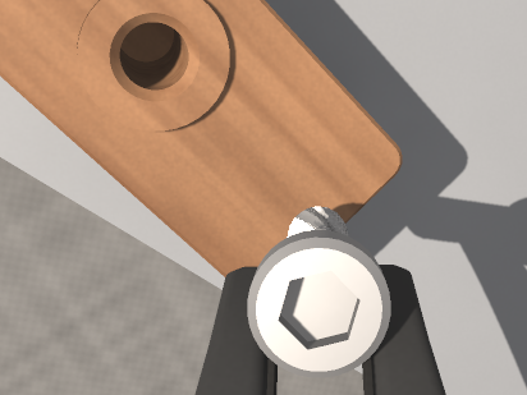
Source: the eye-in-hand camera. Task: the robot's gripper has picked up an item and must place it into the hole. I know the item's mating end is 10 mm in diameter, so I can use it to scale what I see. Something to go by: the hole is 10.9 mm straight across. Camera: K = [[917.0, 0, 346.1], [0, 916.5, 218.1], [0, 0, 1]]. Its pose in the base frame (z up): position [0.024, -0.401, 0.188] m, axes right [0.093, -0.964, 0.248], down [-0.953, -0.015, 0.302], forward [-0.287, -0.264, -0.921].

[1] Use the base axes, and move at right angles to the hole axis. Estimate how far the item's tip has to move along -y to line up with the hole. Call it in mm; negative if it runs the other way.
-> -27

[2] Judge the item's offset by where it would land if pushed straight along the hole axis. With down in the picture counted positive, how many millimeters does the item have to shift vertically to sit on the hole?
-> -29 mm

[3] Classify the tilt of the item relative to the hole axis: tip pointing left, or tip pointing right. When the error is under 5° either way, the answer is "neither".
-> Right

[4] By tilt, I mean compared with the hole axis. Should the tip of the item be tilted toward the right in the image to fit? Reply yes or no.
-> no

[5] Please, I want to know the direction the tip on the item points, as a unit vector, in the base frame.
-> [-0.16, -0.23, -0.96]

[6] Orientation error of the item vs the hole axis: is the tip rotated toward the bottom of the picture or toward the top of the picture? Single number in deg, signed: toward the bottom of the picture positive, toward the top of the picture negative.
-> 11

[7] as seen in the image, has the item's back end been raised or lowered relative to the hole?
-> it's been raised.

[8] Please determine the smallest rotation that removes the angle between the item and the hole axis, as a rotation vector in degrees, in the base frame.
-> [13, -10, 0]

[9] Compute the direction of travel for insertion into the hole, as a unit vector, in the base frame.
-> [0.00, 0.00, -1.00]

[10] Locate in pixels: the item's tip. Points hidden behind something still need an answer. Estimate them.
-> x=318, y=235

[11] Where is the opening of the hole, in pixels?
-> x=155, y=57

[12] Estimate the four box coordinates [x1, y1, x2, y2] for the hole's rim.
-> [120, 23, 189, 91]

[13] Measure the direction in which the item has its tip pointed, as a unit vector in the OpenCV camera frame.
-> [-0.03, -0.13, 0.99]

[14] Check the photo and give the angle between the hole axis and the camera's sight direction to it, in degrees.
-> 8°

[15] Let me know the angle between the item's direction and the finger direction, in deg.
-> 33°

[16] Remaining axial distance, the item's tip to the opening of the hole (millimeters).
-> Can't tell exactly from nearly end-on: roughly 0 to 14 mm. A side view would settle it.

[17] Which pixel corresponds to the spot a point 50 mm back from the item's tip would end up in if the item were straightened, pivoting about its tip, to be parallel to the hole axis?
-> x=413, y=372

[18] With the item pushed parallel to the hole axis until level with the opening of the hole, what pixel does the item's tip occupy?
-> x=305, y=216
